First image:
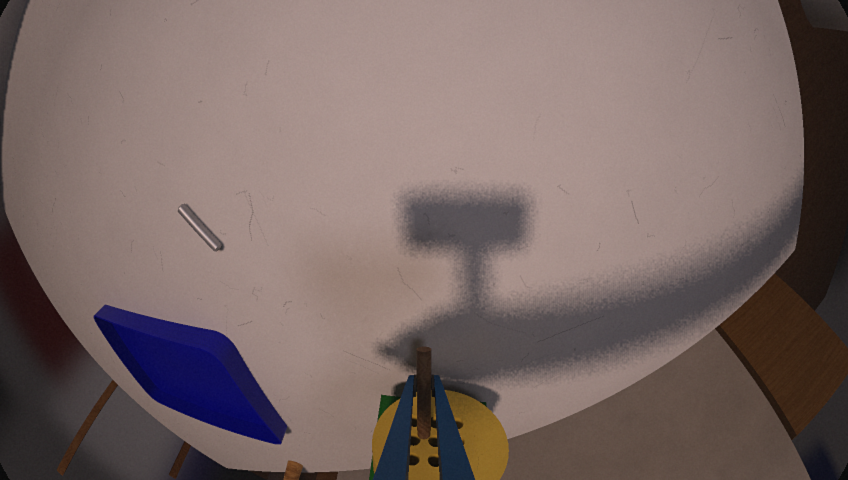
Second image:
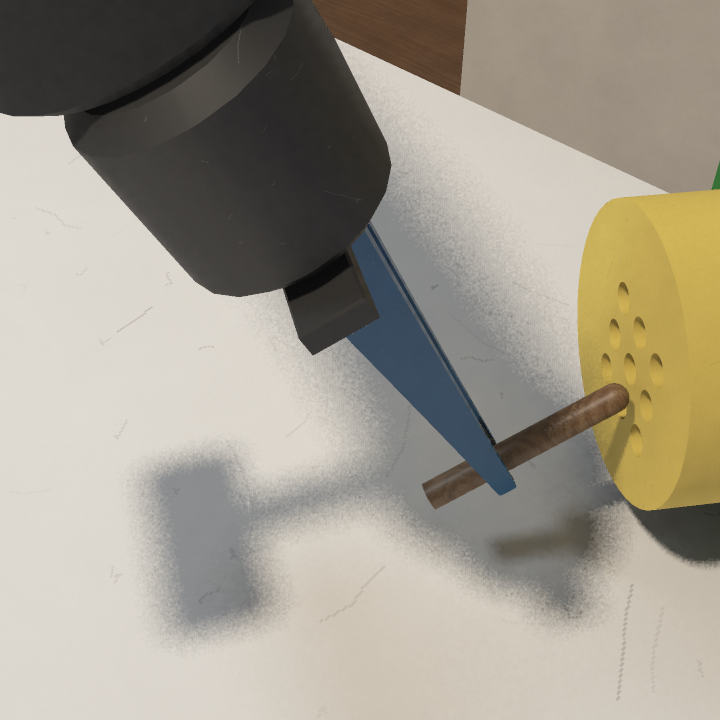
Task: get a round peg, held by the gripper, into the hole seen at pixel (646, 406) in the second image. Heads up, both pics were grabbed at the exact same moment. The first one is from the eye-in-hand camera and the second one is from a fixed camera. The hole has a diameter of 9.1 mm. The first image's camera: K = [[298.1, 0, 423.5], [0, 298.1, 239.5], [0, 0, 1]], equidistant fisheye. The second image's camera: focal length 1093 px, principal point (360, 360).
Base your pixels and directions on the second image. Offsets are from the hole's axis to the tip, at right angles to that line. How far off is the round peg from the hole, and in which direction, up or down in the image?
4.7 mm up

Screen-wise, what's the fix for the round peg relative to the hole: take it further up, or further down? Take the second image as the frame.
Take it further down on the screen.

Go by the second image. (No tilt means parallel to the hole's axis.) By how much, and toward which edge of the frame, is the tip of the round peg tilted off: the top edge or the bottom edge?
22° toward the top edge

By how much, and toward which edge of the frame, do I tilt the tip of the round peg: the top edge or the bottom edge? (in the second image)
22° toward the bottom edge

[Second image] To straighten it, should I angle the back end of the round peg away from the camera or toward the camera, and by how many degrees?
Toward the camera, 17 degrees

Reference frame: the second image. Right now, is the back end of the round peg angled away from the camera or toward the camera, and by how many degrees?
Away from the camera, 17 degrees

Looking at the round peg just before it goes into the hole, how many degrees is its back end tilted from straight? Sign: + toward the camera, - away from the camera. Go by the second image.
-17°

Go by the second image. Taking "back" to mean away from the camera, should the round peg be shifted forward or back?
forward

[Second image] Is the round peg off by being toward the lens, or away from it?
Away from the lens, 4.3 mm.
